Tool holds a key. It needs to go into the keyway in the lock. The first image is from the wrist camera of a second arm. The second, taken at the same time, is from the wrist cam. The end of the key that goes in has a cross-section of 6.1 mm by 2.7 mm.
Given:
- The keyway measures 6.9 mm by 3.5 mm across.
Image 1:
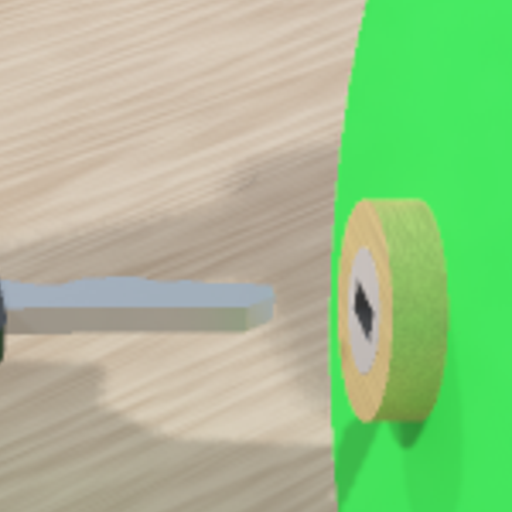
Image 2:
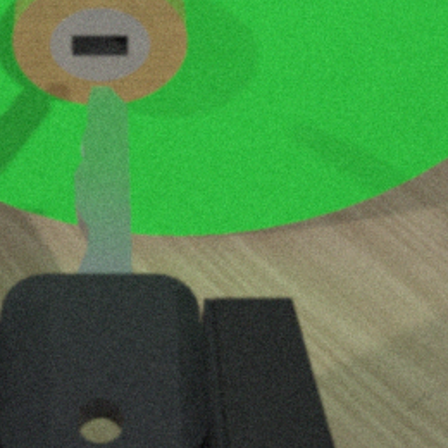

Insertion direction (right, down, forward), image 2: [0.00, -0.69, 0.72]
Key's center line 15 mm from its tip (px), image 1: (113, 303)
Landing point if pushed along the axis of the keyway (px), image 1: (365, 302)
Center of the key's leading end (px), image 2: (100, 94)
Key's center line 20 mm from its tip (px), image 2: (100, 237)
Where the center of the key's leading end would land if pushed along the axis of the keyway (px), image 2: (100, 40)
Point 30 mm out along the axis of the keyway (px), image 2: (100, 250)
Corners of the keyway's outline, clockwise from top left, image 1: (358, 277), (374, 312), (369, 345), (354, 309)
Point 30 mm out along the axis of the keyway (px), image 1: (48, 312)
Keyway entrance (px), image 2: (100, 45)

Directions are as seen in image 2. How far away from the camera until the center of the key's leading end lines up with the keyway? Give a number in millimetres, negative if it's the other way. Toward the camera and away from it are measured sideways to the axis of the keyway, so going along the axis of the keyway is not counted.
1

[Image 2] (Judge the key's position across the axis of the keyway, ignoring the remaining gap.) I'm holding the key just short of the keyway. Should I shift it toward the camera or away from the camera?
I should shift it away from the camera.
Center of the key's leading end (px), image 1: (271, 303)
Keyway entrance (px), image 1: (363, 311)

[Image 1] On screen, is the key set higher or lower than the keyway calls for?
higher
